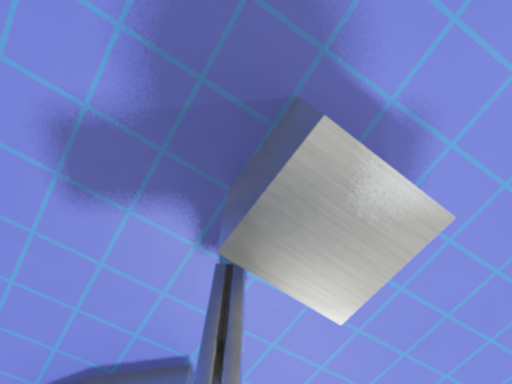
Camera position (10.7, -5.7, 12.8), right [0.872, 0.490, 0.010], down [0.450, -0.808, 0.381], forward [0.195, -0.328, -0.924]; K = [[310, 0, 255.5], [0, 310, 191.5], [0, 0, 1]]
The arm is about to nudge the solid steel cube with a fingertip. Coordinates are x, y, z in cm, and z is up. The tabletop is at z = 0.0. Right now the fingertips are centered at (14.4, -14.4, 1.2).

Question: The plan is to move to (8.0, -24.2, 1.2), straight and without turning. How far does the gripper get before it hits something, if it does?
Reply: All the way

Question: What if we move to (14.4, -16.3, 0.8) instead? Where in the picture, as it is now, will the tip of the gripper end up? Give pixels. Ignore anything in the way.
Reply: (212, 306)
